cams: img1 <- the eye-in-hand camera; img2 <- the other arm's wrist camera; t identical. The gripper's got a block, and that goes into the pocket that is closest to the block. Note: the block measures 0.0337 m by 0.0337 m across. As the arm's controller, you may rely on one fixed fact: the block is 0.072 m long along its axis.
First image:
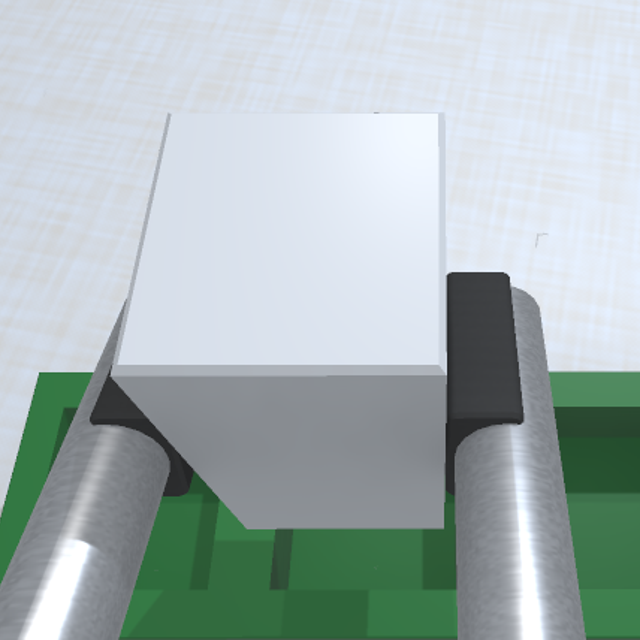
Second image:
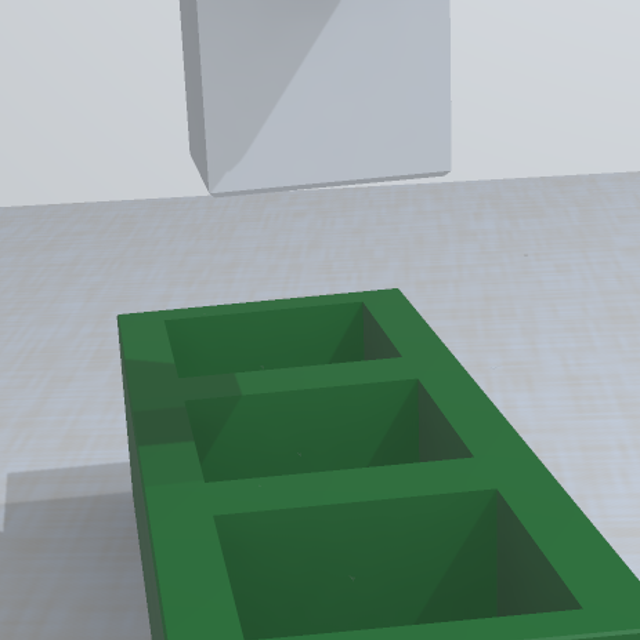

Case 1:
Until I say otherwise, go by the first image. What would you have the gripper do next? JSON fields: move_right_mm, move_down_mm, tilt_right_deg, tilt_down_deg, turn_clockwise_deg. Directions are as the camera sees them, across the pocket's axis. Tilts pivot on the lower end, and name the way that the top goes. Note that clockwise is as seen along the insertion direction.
{"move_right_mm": 0.1, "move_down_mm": 0.7, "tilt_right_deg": 0, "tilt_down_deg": 0, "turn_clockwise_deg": 0}
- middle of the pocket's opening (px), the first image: (367, 493)
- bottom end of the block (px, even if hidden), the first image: (351, 433)
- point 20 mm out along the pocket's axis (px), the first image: (360, 468)
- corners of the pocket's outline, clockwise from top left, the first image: (287, 407), (455, 407), (457, 589), (269, 589)
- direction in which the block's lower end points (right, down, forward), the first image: [0.00, 0.53, 0.85]
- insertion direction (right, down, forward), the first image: [0.00, 0.53, 0.85]
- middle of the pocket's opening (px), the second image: (318, 426)
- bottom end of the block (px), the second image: (312, 167)
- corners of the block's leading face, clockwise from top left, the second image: (195, 159), (398, 140), (444, 176), (214, 197)
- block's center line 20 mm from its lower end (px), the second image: (306, 27)
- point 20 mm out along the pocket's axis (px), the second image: (313, 303)
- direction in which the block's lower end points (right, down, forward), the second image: [0.09, 0.92, 0.38]
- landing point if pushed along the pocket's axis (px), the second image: (323, 426)
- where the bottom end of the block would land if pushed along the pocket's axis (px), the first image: (367, 490)
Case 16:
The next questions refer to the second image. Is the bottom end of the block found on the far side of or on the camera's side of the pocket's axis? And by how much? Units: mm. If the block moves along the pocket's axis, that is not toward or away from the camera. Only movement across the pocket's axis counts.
far side, 0.2 mm
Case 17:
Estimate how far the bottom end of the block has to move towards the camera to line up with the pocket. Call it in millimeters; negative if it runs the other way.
0.2
